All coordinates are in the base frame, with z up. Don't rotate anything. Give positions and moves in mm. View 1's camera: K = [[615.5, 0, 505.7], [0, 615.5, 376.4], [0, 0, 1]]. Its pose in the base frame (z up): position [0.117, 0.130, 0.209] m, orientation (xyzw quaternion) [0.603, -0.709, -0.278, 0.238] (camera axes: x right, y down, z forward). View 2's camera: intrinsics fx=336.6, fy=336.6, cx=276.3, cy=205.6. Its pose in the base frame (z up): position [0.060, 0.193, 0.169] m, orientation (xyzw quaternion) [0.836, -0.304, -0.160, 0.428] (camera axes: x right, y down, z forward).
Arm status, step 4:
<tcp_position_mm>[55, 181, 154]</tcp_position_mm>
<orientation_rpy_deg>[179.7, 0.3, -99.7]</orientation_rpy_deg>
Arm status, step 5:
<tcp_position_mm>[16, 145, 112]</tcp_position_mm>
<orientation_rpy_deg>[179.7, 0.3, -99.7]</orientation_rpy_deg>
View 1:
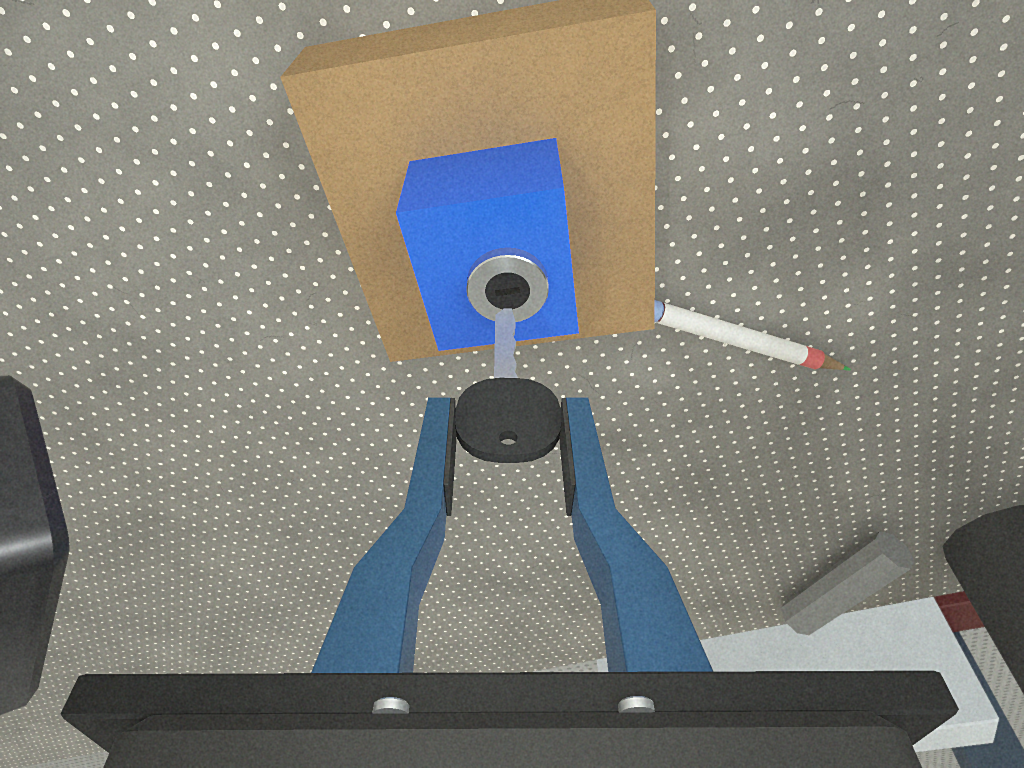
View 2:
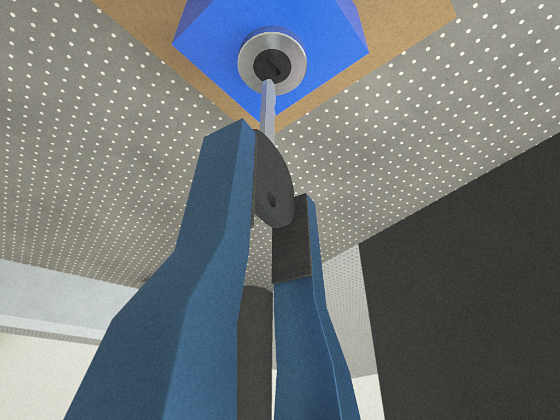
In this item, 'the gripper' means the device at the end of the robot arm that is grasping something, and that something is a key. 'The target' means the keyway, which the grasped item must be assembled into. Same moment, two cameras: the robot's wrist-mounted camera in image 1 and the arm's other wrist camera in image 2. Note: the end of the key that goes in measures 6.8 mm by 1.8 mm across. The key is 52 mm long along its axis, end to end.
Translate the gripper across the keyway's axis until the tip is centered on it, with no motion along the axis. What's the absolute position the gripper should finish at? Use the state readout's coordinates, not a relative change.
[17, 145, 112]

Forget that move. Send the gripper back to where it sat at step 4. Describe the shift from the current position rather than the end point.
[39, 36, 42]
